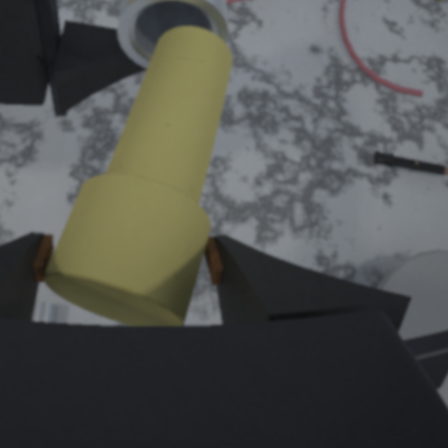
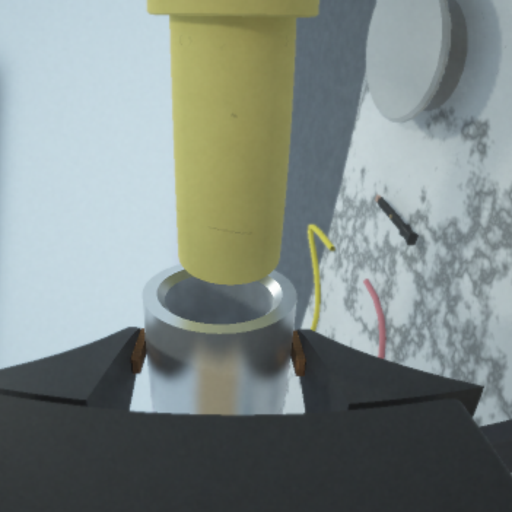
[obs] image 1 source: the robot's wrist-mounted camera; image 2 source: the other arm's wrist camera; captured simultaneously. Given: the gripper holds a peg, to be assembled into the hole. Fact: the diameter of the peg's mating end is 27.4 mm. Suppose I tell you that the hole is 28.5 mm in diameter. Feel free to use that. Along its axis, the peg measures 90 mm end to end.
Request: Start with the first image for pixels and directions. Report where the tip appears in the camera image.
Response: (193, 56)
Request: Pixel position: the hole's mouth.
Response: (172, 35)
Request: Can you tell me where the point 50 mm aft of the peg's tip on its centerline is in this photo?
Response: (156, 175)
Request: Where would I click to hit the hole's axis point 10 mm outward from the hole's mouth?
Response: (171, 55)
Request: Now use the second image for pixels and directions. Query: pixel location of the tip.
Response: (229, 253)
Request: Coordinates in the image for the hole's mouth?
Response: (219, 290)
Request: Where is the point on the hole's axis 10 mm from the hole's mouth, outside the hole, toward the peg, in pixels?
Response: (219, 255)
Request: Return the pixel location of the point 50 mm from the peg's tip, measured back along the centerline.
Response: (232, 64)
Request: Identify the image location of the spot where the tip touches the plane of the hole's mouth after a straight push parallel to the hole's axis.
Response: (228, 277)
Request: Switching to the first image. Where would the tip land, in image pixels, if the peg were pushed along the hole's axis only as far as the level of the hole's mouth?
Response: (194, 42)
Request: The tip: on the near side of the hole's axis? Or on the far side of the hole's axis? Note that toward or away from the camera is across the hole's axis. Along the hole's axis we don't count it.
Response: Far side
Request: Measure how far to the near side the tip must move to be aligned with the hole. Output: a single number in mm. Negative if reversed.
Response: 3.0
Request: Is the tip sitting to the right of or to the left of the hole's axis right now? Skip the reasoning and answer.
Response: Right
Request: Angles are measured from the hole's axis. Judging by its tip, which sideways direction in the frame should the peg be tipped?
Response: Left
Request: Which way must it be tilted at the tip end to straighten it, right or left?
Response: left
